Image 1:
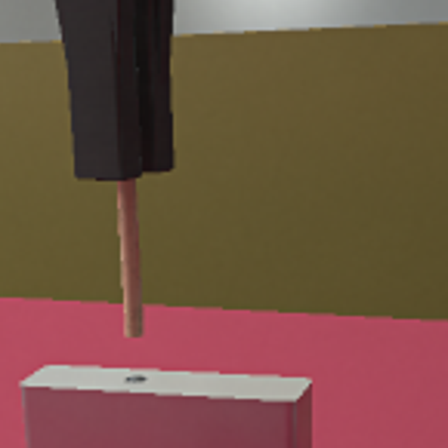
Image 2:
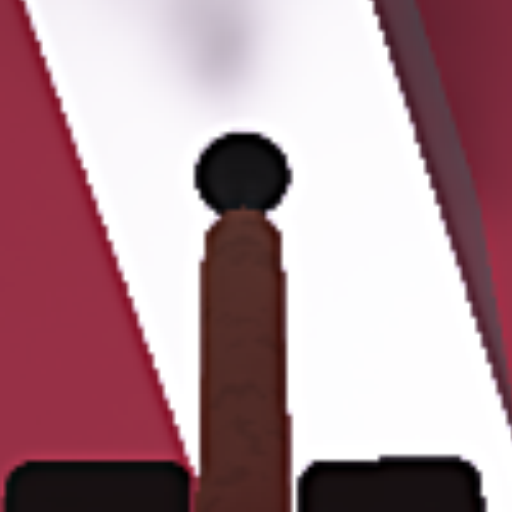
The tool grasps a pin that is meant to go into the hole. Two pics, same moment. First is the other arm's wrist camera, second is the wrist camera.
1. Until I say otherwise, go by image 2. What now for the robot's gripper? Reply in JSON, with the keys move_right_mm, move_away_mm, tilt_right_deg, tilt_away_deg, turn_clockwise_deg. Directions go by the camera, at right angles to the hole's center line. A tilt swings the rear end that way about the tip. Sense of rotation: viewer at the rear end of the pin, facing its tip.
{"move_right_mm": 0.0, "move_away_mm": 0.5, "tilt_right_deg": 0, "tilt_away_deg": 0, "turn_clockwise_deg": 0}
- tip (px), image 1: (135, 335)
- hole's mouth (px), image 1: (135, 379)
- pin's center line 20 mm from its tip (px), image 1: (130, 251)
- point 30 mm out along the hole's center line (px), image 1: (128, 255)
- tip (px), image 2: (243, 246)
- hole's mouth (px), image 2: (242, 176)
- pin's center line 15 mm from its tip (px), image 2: (243, 369)
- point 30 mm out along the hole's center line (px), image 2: (243, 414)
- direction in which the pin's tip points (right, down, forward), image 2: [-0.04, -0.34, 0.94]
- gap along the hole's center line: 11.0 mm
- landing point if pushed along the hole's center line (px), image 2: (242, 168)
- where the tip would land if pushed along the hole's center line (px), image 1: (137, 379)
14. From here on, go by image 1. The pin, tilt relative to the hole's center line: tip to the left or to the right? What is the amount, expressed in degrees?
0°
